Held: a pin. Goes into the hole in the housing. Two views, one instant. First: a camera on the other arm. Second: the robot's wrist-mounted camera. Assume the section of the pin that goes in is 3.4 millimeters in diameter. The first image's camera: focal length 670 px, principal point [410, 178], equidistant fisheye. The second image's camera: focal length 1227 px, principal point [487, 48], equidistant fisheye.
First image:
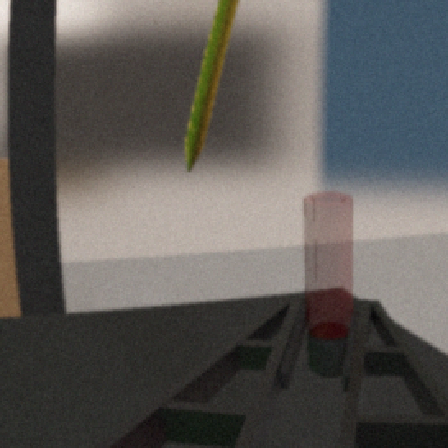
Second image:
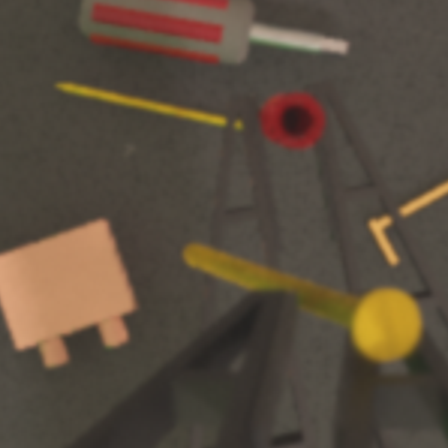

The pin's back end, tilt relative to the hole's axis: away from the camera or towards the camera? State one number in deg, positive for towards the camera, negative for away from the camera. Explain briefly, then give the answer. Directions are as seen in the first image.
If it were straight, the pin would be seen about 77° from end-on
It's seen about 71° from end-on
Its back end leans 77 - 71 = 6° towards the camera, so its tip points away from the camera
Final answer: 6
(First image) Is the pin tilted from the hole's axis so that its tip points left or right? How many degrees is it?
Left, 14°
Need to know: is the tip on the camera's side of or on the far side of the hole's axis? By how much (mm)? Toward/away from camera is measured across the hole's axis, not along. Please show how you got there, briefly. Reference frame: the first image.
Tip at [188, 171], hole at [328, 197]
Gap along the axis ≈ 8.5 mm
Pushed straight in, it lands at [191, 218]
Its miss has a component of 18.2 px towards the camera
Scale that way ≈ 1.47 px/mm
Offset = 18.2 / 1.47 = 12.4 mm
Final answer: Camera's side, 12.4 mm
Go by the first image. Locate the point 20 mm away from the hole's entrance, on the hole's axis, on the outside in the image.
[329, 96]
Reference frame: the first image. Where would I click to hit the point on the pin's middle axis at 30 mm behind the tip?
[228, 2]
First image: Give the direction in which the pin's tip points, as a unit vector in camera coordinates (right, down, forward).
[-0.29, 0.92, 0.25]
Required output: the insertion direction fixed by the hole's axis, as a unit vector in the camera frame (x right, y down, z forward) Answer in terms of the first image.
[-0.03, 0.97, 0.23]
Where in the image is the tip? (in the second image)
[185, 251]
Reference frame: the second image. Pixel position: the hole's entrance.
[297, 120]
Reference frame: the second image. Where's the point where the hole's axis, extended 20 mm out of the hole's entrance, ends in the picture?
[308, 122]
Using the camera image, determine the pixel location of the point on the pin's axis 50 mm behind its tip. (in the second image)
[287, 289]
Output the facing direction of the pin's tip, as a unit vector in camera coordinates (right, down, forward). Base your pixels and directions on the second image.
[-0.48, 0.06, 0.87]
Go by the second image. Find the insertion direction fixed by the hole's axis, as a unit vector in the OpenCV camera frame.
[-0.24, 0.05, 0.97]
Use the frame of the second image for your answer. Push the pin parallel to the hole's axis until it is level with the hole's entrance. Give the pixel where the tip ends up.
[185, 245]
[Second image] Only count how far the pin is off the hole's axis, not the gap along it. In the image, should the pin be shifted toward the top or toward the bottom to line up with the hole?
Toward the top
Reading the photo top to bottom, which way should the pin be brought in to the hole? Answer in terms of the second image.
Toward the top
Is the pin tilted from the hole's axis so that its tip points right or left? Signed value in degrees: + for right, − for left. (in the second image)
-15
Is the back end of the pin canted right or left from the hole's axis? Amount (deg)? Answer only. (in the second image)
Right, 15°
